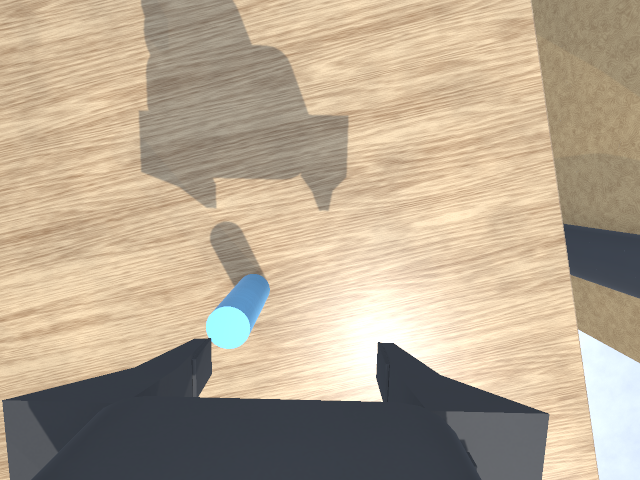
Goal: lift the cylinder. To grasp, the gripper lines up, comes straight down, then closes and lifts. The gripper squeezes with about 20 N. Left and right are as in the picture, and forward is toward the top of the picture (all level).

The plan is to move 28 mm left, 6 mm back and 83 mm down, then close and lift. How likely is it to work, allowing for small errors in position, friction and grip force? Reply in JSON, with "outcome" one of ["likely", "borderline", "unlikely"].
{"outcome": "likely"}

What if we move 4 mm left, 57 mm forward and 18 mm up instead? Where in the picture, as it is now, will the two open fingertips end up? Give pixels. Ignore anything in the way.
(182, 229) and (377, 234)

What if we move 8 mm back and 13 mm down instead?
(220, 358) and (372, 362)

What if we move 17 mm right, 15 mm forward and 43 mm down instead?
(263, 294) and (396, 297)

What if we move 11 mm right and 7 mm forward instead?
(236, 340) and (402, 344)

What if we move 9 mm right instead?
(232, 356) and (397, 360)

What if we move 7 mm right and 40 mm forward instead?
(225, 265) and (395, 269)

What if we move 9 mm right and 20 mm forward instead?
(230, 312) and (398, 316)

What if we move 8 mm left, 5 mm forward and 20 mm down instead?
(207, 327) and (354, 331)
